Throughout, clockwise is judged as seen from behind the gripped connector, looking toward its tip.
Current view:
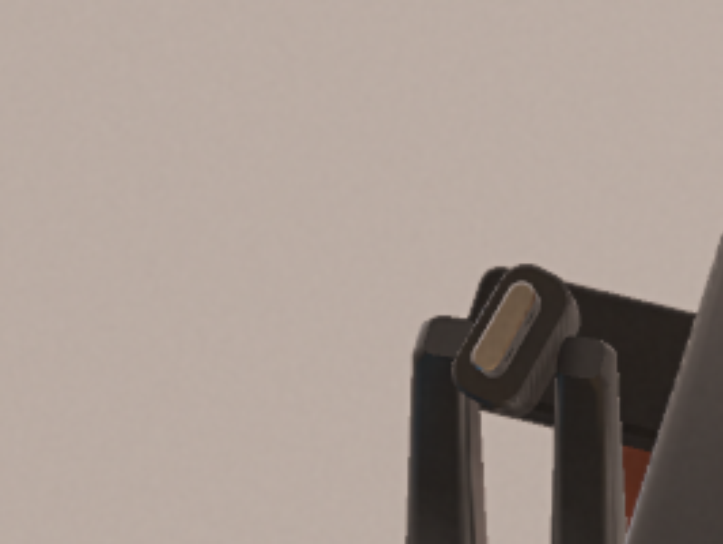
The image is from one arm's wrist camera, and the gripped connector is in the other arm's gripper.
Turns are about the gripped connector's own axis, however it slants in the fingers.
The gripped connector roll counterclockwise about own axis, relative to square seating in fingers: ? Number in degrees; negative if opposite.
18.0
